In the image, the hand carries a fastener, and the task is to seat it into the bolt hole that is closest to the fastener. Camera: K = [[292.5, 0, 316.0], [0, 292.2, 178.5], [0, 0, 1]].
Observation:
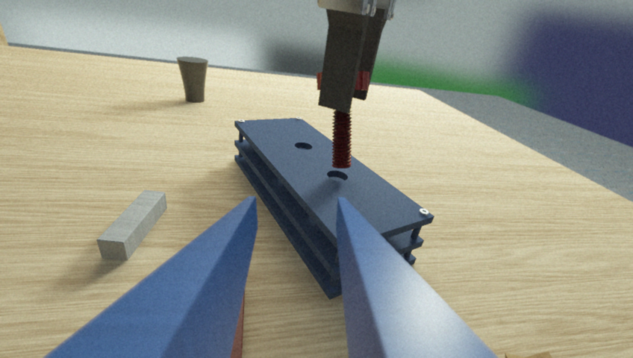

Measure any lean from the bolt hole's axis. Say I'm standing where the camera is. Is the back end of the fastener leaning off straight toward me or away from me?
Away
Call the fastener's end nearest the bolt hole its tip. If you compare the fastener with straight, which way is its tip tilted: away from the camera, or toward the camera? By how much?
Toward the camera, 11.8 degrees
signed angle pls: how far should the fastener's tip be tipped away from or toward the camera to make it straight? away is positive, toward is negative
+11.8°
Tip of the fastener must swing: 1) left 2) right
1
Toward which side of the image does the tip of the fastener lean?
Right
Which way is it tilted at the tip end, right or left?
right
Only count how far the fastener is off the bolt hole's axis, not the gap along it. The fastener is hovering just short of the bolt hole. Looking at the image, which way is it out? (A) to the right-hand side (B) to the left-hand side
A
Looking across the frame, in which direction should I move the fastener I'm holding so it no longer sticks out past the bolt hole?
To the left.
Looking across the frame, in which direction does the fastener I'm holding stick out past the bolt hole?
To the right.
